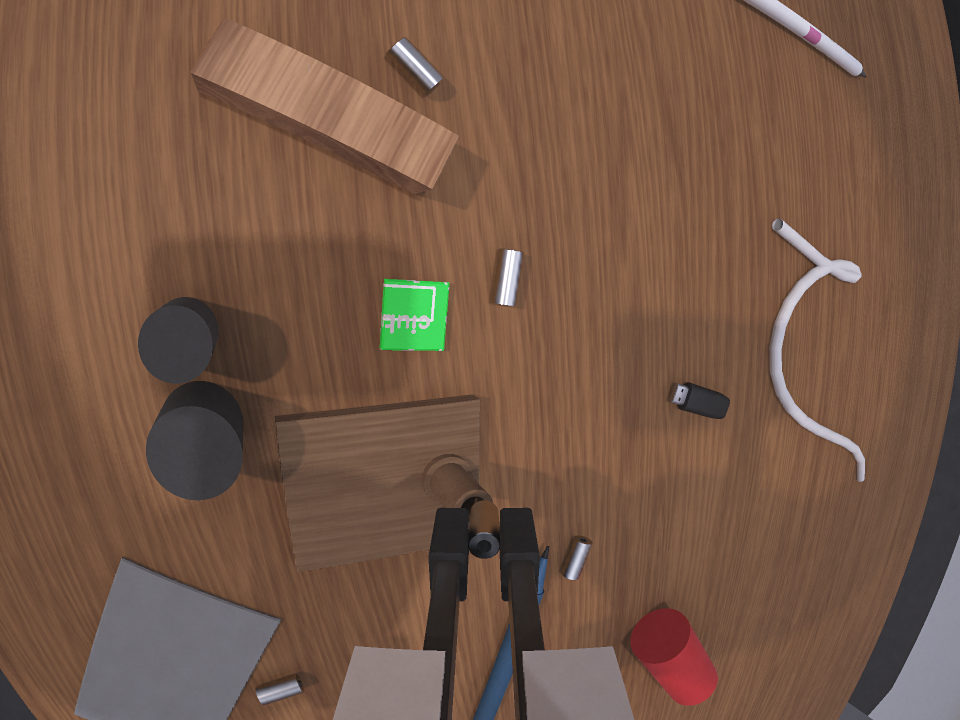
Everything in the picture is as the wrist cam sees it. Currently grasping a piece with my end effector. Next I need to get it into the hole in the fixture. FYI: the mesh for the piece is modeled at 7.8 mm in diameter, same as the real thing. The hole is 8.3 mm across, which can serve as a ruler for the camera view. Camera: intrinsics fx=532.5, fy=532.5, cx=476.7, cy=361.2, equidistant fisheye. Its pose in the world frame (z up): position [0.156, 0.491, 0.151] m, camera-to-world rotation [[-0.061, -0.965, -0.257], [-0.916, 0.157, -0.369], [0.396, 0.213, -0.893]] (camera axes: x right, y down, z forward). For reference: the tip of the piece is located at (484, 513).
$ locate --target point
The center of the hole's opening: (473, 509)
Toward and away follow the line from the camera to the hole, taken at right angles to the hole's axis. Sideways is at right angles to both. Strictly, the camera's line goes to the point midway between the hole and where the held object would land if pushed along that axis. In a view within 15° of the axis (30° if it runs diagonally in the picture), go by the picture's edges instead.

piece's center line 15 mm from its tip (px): (484, 542)
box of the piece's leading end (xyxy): [469, 500, 498, 525]
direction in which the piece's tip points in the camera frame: [0.01, -0.22, 0.98]
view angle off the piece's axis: 29 degrees
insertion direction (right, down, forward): [-0.40, -0.21, 0.89]
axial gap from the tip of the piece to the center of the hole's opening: 7 mm
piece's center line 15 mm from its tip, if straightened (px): (509, 540)
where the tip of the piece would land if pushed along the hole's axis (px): (473, 501)
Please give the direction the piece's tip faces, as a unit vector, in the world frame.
[-0.04, -0.41, -0.91]
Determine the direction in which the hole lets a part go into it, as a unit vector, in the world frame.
[0.00, 0.00, -1.00]
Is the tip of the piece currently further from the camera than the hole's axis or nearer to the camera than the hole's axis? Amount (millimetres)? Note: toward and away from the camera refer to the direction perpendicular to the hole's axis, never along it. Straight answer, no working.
nearer, 2 mm
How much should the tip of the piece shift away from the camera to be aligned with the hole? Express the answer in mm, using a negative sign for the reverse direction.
2
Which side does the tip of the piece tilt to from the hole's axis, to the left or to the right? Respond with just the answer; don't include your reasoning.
right
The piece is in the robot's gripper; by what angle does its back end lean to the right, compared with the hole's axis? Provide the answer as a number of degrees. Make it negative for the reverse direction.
-19
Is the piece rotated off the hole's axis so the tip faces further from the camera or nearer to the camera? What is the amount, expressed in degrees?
further, 15 degrees
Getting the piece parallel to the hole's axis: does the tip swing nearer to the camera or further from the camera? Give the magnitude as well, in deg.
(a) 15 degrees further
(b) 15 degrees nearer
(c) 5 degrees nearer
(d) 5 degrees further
b
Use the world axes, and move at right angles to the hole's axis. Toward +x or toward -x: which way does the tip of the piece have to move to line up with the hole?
-x
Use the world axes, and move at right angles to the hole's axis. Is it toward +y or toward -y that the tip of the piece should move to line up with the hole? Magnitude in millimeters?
0 mm
